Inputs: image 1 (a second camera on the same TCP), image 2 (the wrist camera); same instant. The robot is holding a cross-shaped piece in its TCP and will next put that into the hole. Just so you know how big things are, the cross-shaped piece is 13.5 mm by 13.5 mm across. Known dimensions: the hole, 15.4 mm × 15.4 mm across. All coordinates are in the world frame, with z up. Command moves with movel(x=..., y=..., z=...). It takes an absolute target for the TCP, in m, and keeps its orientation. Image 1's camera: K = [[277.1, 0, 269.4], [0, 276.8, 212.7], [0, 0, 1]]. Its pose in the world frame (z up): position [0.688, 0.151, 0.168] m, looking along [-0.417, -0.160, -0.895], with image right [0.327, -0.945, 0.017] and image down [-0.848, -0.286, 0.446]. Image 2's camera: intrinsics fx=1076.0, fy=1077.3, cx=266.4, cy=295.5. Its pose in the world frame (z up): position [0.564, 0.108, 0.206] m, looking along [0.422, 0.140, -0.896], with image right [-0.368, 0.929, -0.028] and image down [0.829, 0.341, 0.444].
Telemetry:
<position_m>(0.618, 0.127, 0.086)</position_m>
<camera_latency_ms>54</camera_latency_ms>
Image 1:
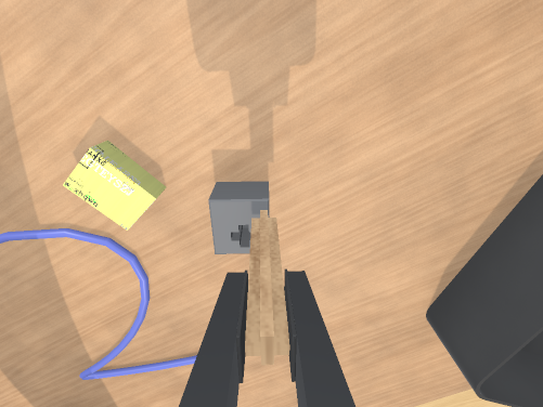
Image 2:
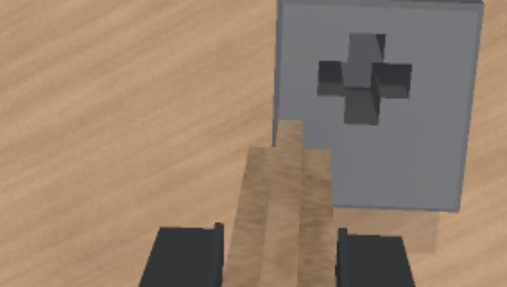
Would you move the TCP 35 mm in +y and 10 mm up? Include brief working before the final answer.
Now at (0.618, 0.127, 0.086)
Move by (0.000, 0.035, 0.010)
x: 0.618 + 0.000 = 0.618
y: 0.127 + 0.035 = 0.162
z: 0.086 + 0.010 = 0.096
So: movel(x=0.618, y=0.162, z=0.096)
